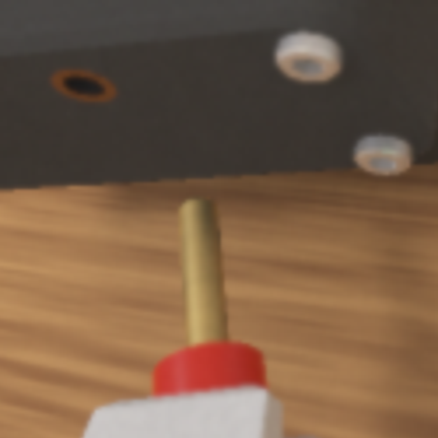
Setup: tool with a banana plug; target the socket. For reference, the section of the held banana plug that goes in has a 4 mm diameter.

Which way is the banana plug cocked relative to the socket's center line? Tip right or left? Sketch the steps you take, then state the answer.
Tip at (197, 205)
10 mm back along its center line: (203, 291)
If it were straight, that would be at (176, 300)
The difference has a component of 23.1 px right
At about 10.33 px/mm, that's 23.1 / 10.33 = 2.2 mm
Its back end leans asin(2.2 / 10) = 13° that way, so its tip points left
=> Left

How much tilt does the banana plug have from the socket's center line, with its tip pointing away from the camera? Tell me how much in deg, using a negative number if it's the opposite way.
+14

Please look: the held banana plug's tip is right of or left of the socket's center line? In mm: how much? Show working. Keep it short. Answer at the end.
Tip at (197, 205), socket at (84, 85)
Gap along the axis ≈ 8.3 mm
Pushed straight in, it lands at (214, 132)
Its miss has a component of 137.8 px right
Scale that way ≈ 9.76 px/mm
Offset = 137.8 / 9.76 = 14.1 mm
=> Right, 14.1 mm

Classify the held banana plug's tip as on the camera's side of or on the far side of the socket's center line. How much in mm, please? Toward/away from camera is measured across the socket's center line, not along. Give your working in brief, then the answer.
Tip at (197, 205), socket at (84, 85)
Gap along the axis ≈ 8.3 mm
Pushed straight in, it lands at (214, 132)
Its miss has a component of 18.4 px away from the camera
Scale that way ≈ 4.2 px/mm
Offset = 18.4 / 4.2 = 4.4 mm
=> Far side, 4.4 mm
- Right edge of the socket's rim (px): (105, 90)
